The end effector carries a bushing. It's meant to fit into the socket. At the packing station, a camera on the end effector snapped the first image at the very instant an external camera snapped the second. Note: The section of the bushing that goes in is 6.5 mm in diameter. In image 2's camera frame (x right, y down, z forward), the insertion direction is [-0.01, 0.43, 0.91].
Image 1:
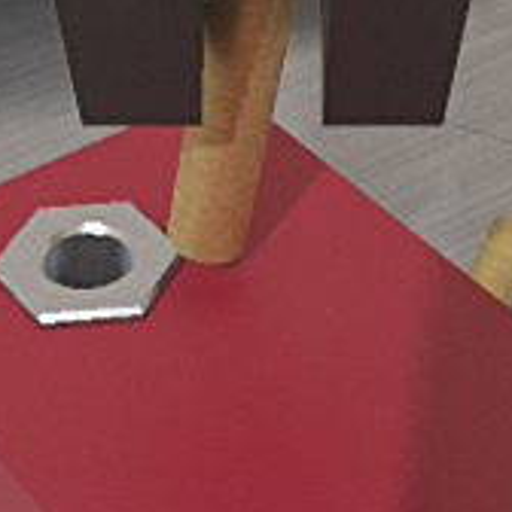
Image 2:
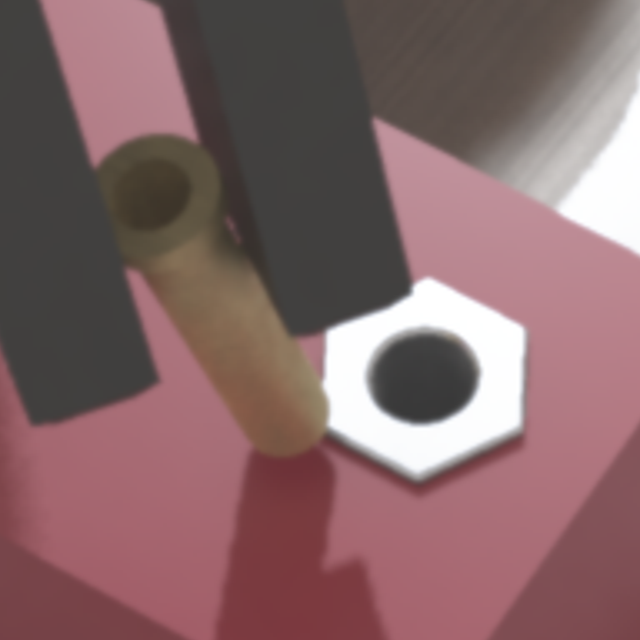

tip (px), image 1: (206, 237)
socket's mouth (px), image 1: (87, 256)
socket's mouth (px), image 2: (423, 374)
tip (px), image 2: (286, 414)
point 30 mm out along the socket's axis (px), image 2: (389, 125)
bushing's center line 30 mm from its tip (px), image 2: (154, 200)
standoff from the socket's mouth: 1.6 mm
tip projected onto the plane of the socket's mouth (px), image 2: (289, 426)
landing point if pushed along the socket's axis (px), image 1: (207, 253)

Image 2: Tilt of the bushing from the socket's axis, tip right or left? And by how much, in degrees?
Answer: right, 10°

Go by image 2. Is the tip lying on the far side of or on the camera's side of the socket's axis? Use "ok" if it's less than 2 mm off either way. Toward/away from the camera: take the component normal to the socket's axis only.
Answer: camera's side

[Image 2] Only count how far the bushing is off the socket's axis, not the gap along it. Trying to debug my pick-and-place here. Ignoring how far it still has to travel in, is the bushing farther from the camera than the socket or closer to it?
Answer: Closer

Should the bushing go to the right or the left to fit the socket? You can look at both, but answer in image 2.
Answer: It should go to the right.

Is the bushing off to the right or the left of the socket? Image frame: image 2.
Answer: It's off to the left.

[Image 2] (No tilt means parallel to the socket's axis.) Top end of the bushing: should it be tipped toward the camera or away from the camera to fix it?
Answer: away
